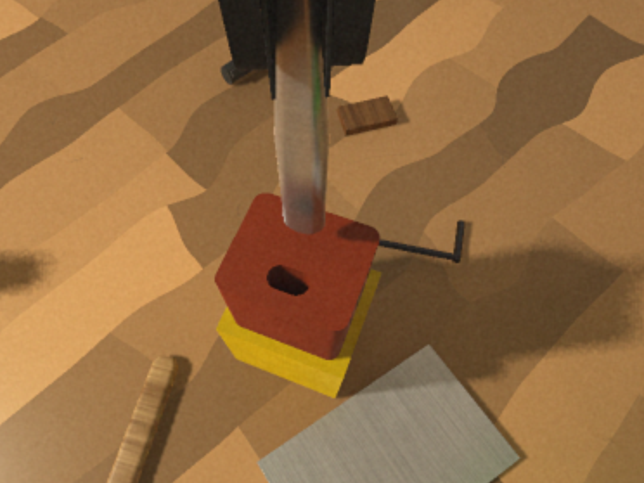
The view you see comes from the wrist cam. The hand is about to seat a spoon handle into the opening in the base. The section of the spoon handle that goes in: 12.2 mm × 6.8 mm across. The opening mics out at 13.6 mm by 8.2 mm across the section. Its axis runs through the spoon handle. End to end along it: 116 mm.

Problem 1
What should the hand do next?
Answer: Twist the spoon handle 6 degrees clockwise, as seen from its rear end. Shift the spoon handle 5.9 mm left and 13.1 mm to the near side. Then slide it straight in.
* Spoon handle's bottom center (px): [304, 227]
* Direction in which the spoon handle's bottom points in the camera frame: [0.04, 0.36, 0.93]
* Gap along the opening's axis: 8.1 mm
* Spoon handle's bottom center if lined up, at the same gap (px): [286, 268]
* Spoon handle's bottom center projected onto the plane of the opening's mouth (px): [304, 241]
